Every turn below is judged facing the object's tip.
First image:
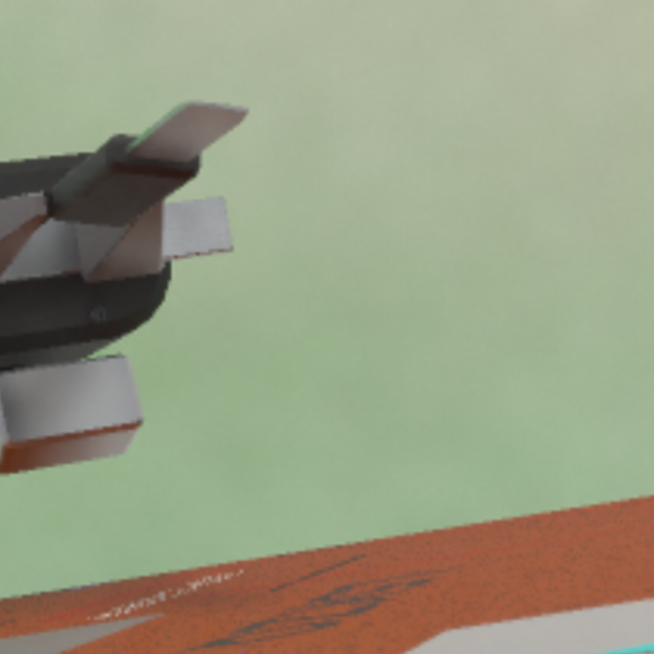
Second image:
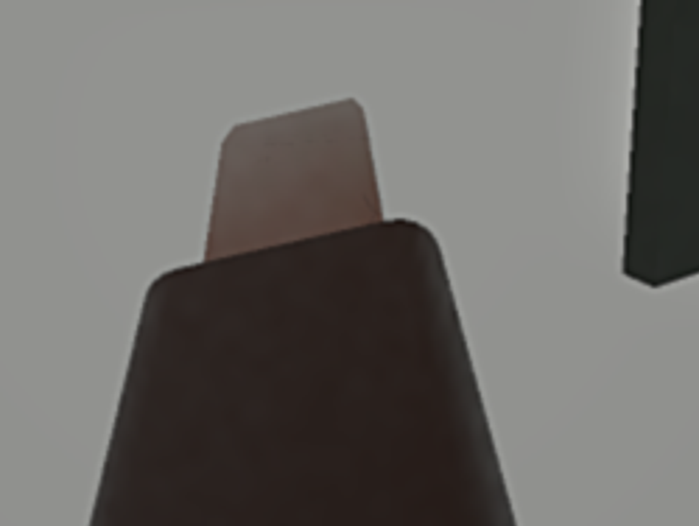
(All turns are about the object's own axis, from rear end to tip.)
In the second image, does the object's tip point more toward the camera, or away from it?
away
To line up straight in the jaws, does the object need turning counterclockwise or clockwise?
counterclockwise
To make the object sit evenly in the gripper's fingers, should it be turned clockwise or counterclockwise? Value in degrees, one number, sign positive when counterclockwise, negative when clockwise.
13
